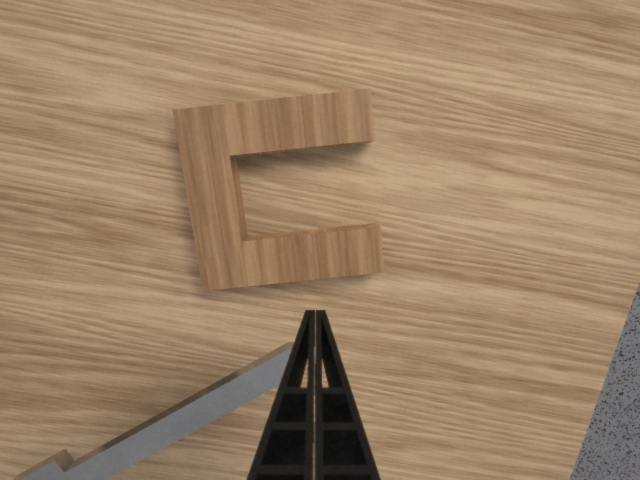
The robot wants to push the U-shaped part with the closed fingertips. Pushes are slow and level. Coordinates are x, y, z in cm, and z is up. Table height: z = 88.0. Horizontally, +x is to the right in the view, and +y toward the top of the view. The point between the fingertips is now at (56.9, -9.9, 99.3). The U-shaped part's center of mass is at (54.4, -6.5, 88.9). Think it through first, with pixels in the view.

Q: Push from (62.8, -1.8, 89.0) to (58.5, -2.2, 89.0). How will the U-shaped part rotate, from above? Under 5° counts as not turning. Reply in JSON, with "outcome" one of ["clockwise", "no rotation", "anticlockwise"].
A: Center of mass: (271, 194)
Path: (426, 105) to (345, 113)
Looking along the push, its line passes 3.9 cm right of the center of mass.
Pushing on the right turns it counterclockwise.
Answer: {"outcome": "anticlockwise"}
